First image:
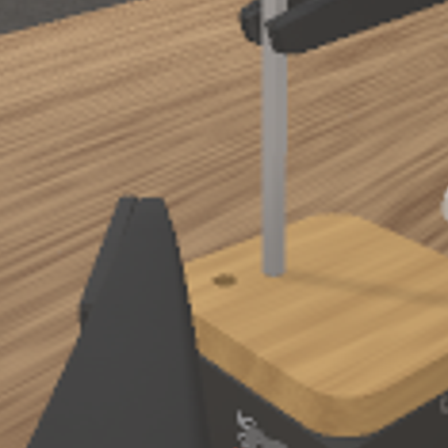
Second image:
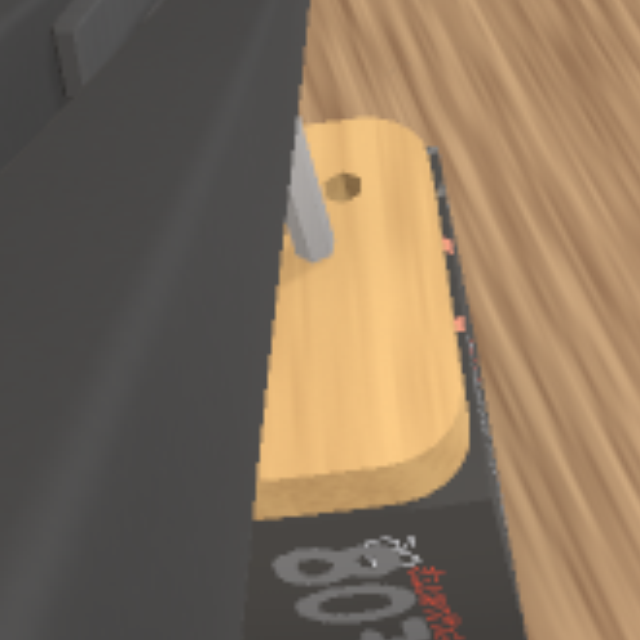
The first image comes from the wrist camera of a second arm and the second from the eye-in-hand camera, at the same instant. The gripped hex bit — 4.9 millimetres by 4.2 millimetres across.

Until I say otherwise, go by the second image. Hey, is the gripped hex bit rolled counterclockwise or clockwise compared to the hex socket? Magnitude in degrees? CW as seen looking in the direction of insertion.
Can't tell exactly from this view: somewhere between 23 degrees clockwise and 9 degrees counterclockwise. I'd look again from closer, or from another side.

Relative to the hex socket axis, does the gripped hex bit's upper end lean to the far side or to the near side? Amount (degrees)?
0 degrees

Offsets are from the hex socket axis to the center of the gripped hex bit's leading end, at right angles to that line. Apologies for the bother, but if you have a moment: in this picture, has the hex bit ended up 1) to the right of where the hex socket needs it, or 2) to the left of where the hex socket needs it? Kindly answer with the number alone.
2

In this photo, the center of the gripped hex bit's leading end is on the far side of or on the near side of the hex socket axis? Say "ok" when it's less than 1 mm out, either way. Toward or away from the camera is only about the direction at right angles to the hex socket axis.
near side

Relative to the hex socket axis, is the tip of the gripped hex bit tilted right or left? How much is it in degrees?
0 degrees
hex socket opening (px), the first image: (224, 280)
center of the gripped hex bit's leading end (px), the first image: (273, 271)
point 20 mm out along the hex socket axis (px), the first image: (222, 185)
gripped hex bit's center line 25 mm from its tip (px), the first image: (274, 153)
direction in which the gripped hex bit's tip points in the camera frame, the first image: [0.01, 0.94, 0.34]
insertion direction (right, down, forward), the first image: [0.02, 0.94, 0.34]
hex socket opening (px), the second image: (342, 187)
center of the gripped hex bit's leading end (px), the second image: (316, 248)
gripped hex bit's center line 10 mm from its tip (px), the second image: (298, 192)
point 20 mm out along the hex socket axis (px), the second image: (311, 67)
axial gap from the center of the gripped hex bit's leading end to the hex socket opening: 0.2 mm
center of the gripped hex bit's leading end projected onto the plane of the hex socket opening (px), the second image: (316, 249)
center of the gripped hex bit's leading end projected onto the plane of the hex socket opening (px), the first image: (273, 272)

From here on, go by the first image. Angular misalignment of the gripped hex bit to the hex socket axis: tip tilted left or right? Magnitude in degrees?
0 degrees

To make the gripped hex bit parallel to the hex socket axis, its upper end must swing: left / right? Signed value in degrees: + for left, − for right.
0

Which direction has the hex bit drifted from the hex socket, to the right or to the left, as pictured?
It has drifted to the right.

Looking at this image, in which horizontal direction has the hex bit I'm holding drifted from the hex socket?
To the right.
